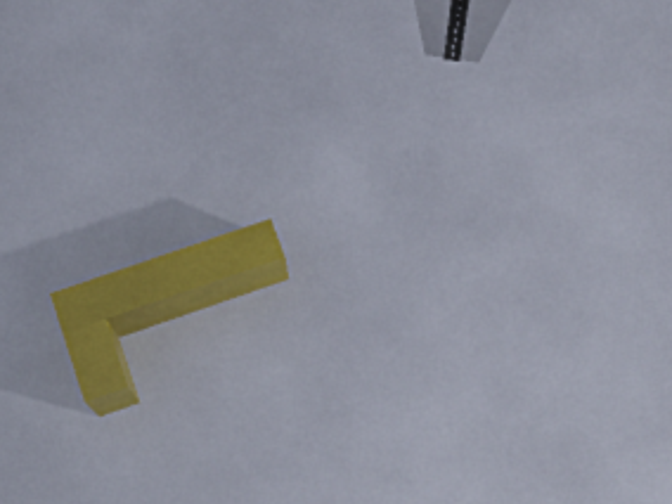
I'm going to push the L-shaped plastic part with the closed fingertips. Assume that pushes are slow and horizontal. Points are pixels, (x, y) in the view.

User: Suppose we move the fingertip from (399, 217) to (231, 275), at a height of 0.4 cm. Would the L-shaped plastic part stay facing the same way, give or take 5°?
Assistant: Yes.
